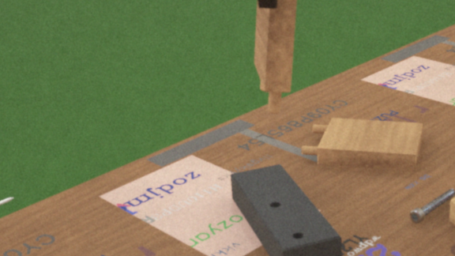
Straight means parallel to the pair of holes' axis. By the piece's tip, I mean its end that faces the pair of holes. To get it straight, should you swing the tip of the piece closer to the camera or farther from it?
farther
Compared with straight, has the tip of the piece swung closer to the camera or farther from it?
closer
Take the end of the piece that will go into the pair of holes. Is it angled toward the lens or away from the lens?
Toward the lens
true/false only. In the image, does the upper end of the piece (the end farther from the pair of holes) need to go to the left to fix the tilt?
true
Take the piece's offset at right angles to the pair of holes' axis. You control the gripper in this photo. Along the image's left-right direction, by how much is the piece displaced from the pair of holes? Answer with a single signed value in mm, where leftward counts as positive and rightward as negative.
+5 mm
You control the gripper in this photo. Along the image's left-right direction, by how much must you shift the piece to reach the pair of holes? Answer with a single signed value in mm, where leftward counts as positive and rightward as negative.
-5 mm
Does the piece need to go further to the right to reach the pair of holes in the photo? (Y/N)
Y
